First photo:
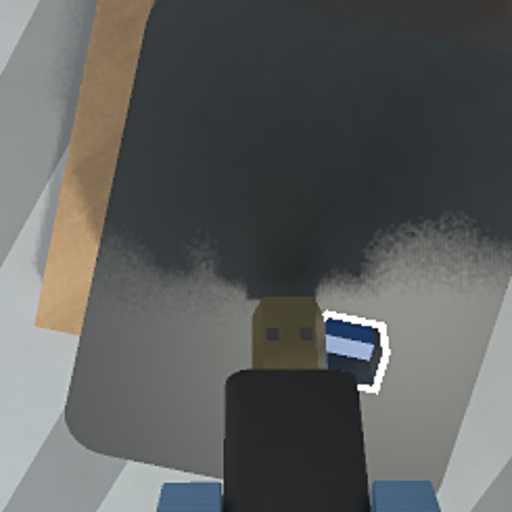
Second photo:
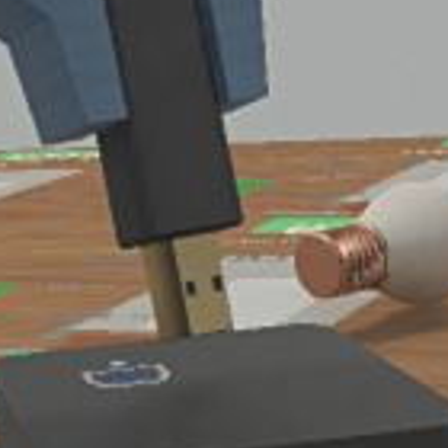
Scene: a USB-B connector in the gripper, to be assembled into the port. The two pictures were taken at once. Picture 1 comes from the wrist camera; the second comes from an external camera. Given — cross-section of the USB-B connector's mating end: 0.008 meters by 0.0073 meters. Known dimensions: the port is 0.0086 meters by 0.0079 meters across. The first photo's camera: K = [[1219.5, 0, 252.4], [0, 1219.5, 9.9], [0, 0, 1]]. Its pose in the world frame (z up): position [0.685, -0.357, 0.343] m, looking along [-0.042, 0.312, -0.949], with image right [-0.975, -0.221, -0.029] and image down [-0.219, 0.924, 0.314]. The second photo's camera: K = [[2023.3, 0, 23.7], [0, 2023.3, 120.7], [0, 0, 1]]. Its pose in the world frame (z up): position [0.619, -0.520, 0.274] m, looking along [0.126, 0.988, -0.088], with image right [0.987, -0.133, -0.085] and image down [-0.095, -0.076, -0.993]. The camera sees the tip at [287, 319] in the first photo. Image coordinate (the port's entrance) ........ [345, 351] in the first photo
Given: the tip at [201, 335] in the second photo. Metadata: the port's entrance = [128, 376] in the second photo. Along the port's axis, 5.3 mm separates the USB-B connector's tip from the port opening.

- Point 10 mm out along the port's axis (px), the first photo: [349, 404]
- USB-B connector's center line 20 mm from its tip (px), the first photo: [293, 471]
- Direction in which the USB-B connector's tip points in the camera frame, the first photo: [0.00, -0.52, 0.85]
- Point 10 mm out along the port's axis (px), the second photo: [121, 296]
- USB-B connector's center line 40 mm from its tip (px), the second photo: [135, 14]
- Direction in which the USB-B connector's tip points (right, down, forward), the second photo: [0.19, 0.97, -0.12]
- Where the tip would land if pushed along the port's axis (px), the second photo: [204, 379]
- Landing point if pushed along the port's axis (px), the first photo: [287, 293]

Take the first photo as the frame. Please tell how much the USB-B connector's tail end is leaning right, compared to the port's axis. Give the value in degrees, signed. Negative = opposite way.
1

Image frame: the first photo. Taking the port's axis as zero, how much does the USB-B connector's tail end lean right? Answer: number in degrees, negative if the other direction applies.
1

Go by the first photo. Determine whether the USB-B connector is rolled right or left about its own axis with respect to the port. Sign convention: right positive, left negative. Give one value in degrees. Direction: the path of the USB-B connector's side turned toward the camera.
-13

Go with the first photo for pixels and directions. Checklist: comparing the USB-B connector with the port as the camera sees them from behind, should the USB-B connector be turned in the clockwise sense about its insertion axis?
Yes

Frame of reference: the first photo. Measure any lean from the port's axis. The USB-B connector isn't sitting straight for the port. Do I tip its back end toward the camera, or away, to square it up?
Toward

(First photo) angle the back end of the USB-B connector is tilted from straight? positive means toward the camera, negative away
-13°

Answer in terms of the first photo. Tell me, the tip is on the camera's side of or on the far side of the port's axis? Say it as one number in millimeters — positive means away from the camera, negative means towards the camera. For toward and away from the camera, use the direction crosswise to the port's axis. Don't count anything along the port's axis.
-8

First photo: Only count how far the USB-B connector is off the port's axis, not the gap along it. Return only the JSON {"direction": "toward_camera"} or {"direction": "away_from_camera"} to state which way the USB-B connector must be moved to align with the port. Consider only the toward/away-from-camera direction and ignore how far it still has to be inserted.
{"direction": "away_from_camera"}

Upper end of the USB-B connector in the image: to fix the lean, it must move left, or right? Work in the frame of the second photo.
right

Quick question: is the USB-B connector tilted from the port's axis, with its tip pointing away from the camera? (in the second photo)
No

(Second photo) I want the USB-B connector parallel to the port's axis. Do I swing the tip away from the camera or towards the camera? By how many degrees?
Away, 11 degrees
